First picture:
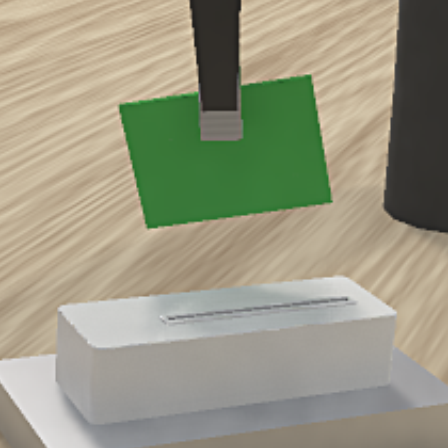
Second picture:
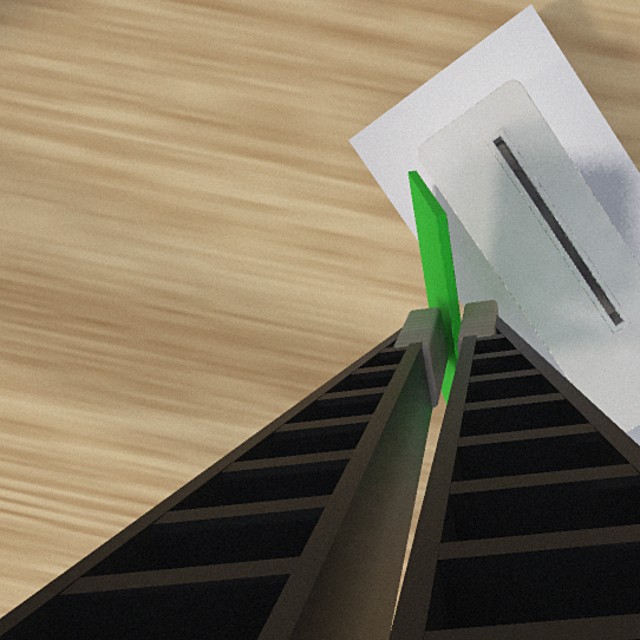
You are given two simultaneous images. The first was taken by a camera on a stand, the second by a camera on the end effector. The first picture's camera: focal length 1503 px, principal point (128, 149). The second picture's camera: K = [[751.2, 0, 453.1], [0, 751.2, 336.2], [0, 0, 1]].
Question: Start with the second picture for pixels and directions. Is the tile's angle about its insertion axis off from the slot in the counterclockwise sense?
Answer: No.

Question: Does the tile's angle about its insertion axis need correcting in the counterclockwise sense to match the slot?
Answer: Yes.

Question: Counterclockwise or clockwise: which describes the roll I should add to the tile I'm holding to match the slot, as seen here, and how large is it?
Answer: Counterclockwise, 27°.

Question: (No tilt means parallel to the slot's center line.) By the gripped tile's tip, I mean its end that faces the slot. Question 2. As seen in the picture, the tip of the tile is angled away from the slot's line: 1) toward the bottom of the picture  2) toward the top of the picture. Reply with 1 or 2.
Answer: 2

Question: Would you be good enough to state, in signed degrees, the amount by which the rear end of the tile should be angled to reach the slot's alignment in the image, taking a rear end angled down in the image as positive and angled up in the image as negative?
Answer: -11°

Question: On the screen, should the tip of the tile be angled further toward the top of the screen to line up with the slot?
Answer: No

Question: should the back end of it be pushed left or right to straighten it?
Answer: left

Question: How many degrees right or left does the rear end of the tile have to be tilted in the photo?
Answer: 14° left.

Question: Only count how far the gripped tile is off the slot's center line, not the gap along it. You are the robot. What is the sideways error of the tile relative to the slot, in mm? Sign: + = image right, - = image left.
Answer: -36.3 mm

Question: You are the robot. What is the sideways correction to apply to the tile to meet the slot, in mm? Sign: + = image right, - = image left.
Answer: +36.3 mm

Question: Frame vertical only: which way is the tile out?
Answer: Toward the bottom

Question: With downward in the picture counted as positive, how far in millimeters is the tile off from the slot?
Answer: +14.2 mm
